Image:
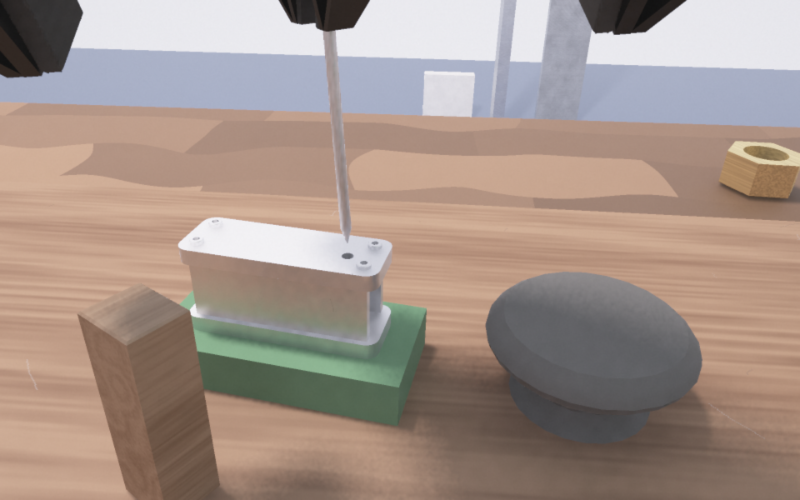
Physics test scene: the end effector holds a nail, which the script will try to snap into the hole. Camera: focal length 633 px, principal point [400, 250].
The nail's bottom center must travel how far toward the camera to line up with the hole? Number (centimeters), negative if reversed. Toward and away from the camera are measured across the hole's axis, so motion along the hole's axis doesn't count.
-0.09
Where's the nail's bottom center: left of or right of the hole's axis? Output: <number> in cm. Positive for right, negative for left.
0.00
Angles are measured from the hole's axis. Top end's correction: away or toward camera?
toward
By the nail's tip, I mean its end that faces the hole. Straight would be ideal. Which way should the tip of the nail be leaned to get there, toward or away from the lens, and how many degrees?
Away from the lens, 3°
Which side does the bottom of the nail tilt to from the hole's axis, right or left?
Right
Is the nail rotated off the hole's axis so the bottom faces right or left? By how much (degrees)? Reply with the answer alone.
3 degrees right
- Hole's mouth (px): [347, 256]
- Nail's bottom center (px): [347, 242]
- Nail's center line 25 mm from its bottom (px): [340, 168]
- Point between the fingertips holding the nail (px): [321, 25]
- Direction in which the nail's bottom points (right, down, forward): [0.04, 0.89, 0.45]
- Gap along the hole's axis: 0.54 cm
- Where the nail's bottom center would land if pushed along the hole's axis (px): [347, 257]
